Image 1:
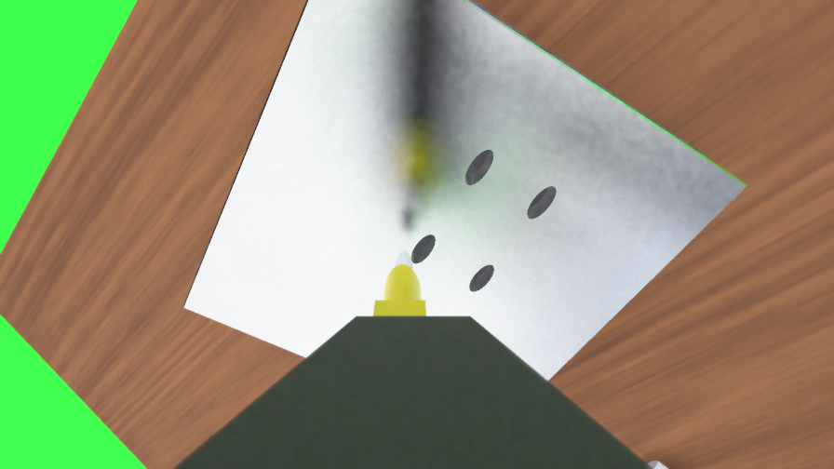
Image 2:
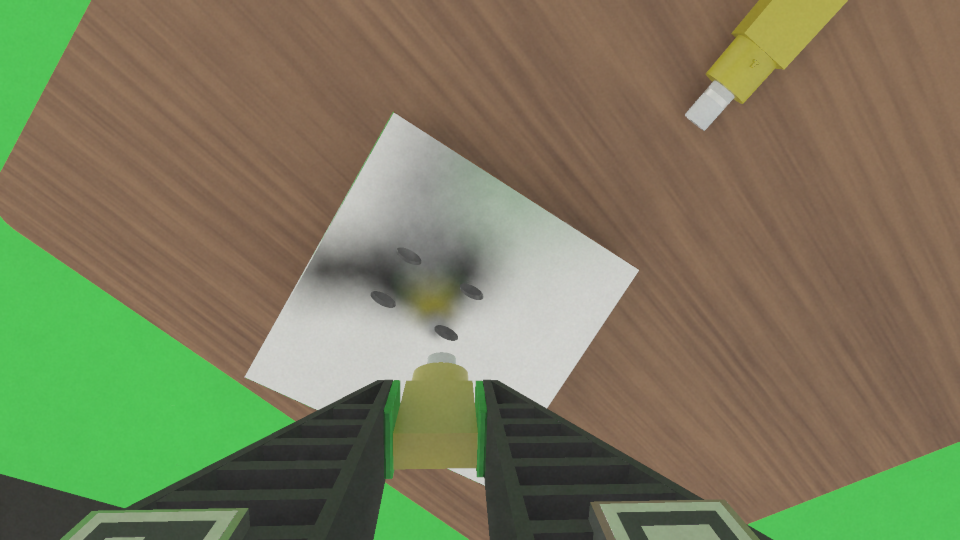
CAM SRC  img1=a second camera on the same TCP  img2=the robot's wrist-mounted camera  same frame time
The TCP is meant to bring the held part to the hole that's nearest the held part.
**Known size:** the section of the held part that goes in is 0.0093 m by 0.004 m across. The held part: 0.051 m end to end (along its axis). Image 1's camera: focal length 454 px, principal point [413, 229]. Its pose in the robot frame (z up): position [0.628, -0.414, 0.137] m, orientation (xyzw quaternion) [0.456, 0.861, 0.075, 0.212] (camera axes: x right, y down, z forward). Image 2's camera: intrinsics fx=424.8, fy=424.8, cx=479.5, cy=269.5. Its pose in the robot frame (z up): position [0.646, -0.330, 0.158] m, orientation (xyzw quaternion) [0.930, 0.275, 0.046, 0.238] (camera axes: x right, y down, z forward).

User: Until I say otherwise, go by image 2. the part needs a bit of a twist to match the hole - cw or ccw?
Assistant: cw

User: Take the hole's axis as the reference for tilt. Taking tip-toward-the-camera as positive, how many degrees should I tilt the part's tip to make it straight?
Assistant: 2 degrees

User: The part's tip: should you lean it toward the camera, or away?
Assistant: toward

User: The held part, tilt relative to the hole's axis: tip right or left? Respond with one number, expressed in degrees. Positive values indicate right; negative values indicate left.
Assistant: 4

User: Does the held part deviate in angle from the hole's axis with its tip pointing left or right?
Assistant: right

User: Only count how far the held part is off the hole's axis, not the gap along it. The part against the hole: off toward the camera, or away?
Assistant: away

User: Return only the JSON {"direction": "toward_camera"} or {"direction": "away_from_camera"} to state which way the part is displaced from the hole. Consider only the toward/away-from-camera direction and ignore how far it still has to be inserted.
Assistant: {"direction": "away_from_camera"}
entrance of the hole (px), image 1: [423, 249]
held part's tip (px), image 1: [403, 267]
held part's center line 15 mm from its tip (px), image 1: [402, 306]
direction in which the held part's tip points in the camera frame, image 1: [0.00, -0.43, 0.90]
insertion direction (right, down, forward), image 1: [0.02, -0.49, 0.87]
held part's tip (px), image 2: [441, 357]
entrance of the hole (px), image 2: [446, 333]
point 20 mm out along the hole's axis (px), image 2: [449, 355]
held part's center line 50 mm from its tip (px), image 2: [435, 447]
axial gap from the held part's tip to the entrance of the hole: 11.3 mm
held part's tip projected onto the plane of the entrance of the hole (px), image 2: [440, 344]
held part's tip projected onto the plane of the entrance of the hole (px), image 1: [405, 242]

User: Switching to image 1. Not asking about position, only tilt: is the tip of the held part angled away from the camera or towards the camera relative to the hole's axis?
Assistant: away

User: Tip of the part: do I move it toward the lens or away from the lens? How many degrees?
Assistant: Toward the lens, 4°
